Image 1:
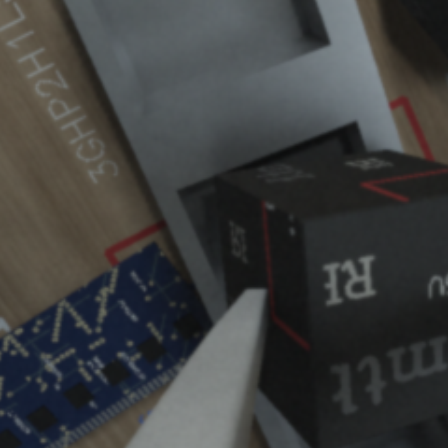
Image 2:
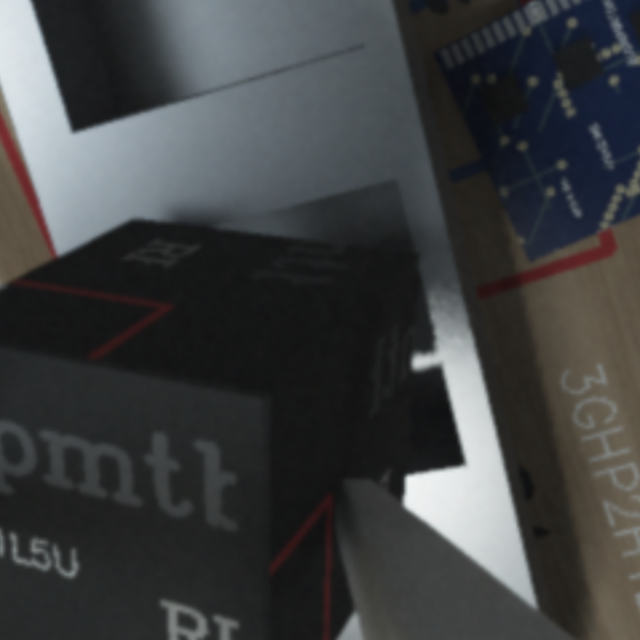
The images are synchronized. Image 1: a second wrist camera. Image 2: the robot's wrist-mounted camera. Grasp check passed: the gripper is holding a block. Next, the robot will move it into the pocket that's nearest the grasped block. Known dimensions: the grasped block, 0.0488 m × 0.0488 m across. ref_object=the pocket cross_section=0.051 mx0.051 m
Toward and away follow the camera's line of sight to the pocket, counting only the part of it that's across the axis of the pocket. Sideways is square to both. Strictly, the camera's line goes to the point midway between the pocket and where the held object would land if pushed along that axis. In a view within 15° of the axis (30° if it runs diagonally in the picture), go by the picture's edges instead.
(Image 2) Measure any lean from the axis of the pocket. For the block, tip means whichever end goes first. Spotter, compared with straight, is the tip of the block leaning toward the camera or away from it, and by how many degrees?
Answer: Toward the camera, 11.0°

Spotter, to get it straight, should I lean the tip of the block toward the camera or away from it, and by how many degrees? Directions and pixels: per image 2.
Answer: Away from the camera, 11.0°

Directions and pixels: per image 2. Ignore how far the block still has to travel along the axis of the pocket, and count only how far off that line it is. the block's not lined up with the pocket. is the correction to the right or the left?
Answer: to the right

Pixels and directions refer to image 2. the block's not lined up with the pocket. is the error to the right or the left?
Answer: to the left

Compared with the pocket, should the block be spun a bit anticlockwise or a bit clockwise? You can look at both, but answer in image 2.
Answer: anticlockwise

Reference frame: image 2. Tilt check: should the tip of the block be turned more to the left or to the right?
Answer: left

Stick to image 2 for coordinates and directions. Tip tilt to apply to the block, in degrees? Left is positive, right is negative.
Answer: +10.8°

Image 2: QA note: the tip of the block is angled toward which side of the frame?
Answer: Right
